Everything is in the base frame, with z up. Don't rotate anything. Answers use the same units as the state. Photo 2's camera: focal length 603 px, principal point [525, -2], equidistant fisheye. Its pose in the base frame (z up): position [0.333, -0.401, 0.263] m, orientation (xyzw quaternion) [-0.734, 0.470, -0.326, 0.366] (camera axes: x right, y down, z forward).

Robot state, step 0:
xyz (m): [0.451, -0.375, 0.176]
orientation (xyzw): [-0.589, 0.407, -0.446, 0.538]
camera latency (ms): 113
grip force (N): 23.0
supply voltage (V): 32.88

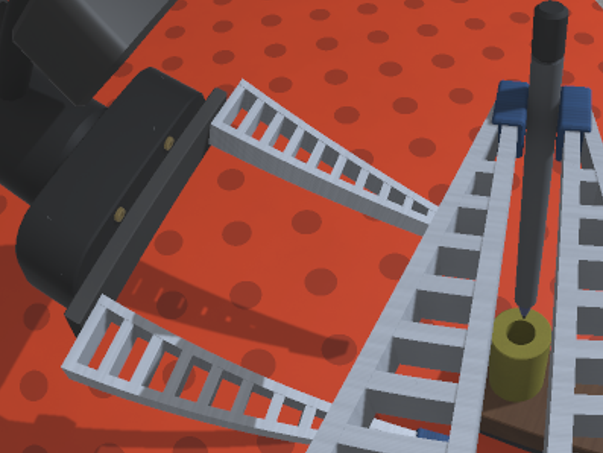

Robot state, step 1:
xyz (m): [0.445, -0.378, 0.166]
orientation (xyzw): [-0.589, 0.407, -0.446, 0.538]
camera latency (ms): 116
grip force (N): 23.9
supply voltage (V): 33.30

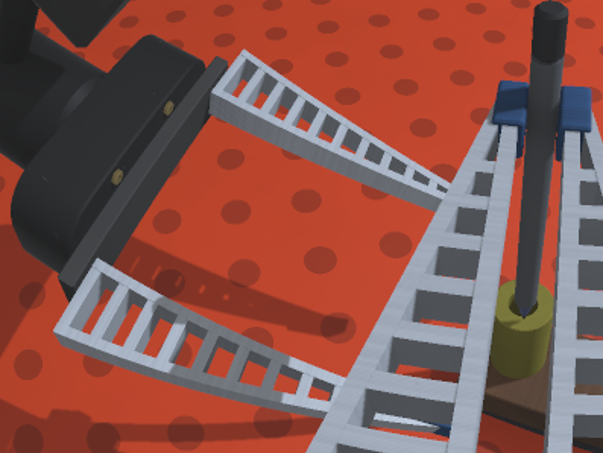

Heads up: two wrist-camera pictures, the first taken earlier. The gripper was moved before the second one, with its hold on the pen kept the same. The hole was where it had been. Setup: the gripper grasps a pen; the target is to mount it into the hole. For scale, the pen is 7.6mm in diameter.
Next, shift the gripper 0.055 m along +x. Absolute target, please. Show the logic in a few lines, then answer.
Now at [0.445, -0.378, 0.166]
Move by [0.055, 0.000, 0.000]
x: 0.445 + 0.055 = 0.500
y: -0.378 + 0.000 = -0.378
z: 0.166 + 0.000 = 0.166
Answer: [0.500, -0.378, 0.166]
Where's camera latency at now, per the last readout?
116 ms
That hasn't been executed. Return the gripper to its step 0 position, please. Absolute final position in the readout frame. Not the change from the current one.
[0.451, -0.375, 0.176]
